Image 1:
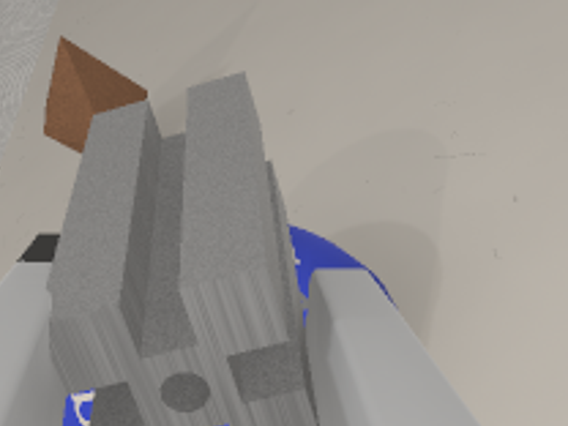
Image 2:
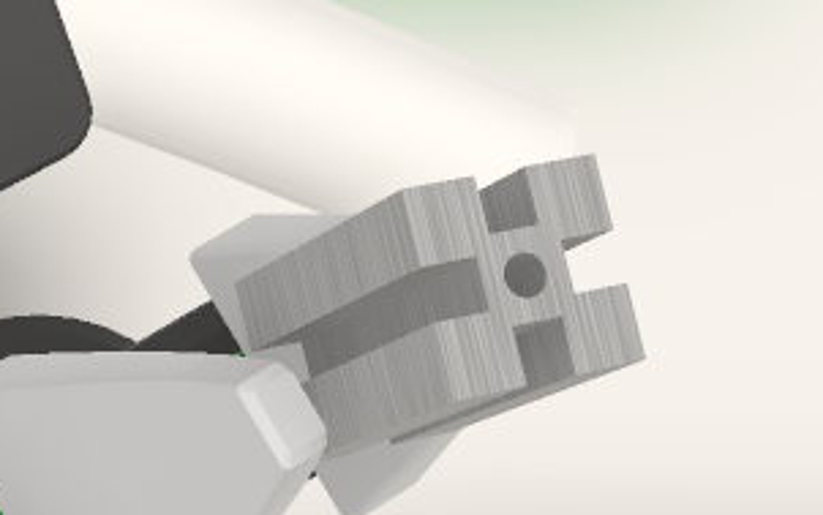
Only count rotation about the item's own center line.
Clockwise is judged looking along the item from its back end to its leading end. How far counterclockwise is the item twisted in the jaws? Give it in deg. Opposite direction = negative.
+18
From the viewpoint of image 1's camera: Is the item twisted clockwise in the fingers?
no
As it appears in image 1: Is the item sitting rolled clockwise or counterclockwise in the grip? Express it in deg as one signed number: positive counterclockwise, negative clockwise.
+18
